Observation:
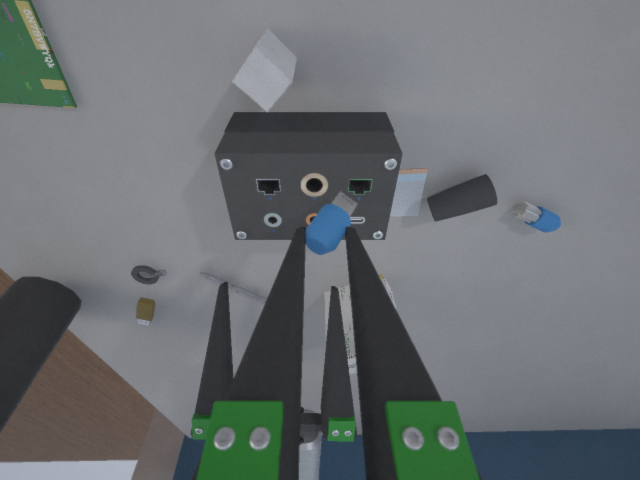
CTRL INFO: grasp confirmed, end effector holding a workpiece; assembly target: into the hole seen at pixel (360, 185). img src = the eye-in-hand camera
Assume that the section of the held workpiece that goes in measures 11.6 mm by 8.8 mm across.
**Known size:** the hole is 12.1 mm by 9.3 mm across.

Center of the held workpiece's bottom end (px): (346, 201)
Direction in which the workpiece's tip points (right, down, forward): [0.42, -0.61, 0.67]
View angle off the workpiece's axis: 39 degrees
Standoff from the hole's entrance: 0.94 cm
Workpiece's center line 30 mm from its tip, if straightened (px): (350, 238)
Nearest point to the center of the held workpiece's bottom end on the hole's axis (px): (361, 195)
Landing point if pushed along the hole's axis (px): (345, 191)
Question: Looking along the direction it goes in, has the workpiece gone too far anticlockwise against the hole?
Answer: No
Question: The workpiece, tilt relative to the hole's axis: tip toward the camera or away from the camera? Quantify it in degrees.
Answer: Away, 6 degrees
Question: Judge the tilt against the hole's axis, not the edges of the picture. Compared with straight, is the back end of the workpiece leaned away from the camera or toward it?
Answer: Toward the camera
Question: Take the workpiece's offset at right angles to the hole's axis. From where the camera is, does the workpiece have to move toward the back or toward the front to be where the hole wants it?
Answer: front
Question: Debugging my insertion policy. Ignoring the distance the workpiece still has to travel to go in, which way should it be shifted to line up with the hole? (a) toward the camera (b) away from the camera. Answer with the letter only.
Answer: a
